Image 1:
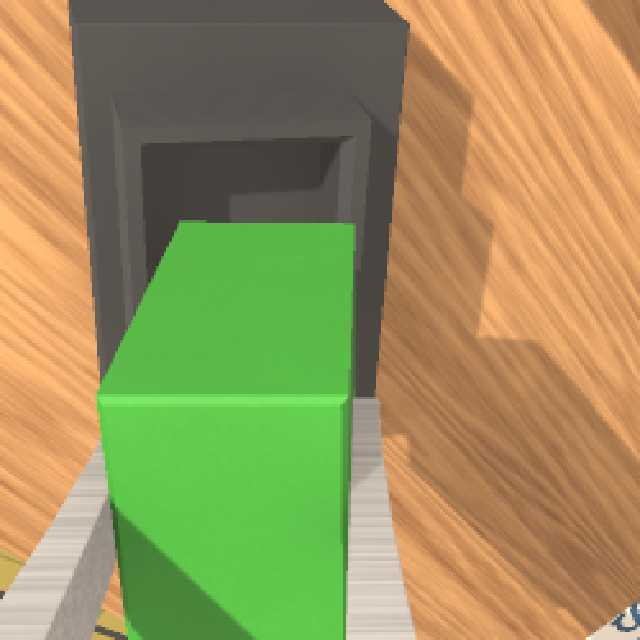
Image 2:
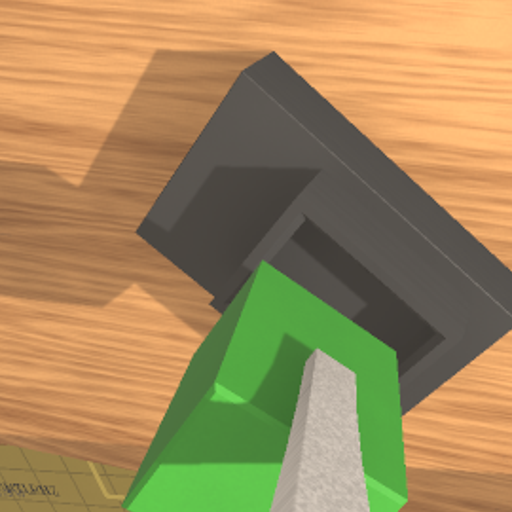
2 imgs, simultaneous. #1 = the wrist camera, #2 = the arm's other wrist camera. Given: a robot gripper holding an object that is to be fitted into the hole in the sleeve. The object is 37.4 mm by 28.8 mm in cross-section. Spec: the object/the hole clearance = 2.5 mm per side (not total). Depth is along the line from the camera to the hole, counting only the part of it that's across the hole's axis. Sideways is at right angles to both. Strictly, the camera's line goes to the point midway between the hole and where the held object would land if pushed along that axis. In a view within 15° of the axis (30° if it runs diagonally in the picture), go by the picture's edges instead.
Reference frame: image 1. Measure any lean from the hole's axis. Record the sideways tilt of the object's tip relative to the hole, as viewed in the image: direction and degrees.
Right, 14.2°

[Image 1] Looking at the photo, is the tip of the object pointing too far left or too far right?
It's pointing too far right.

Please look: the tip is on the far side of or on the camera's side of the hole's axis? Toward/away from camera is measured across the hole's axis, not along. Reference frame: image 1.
far side

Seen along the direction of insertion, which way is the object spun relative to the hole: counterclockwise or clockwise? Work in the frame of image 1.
It's spun counterclockwise.

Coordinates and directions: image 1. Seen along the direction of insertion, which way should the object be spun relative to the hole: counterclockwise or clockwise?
It should be spun clockwise.

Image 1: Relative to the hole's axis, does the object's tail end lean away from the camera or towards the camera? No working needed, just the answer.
towards

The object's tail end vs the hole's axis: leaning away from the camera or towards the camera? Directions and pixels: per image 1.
towards

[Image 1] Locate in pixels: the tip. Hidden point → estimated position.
(272, 322)

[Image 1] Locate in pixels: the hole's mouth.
(250, 257)

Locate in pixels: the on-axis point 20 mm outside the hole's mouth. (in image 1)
(275, 312)

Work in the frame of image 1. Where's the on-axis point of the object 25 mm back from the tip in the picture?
(258, 392)

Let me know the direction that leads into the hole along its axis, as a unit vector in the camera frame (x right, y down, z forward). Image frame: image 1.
[-0.34, -0.53, 0.77]

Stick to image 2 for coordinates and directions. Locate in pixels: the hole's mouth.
(331, 321)

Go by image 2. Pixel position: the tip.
(295, 351)

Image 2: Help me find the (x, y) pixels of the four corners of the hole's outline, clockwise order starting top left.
(303, 222), (435, 337), (355, 405), (232, 305)

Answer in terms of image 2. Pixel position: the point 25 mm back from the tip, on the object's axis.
(285, 402)

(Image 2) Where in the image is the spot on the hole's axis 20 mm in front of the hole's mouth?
(303, 365)

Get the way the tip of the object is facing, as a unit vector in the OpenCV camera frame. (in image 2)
[-0.05, -0.44, 0.90]

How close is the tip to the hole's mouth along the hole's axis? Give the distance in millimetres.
17.8 mm

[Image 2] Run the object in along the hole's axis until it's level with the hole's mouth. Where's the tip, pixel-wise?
(320, 312)

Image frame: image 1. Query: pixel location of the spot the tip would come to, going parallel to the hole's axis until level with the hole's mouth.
(250, 272)

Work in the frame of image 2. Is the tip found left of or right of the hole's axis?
left

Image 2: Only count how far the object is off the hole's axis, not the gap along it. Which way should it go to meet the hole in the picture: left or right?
Right
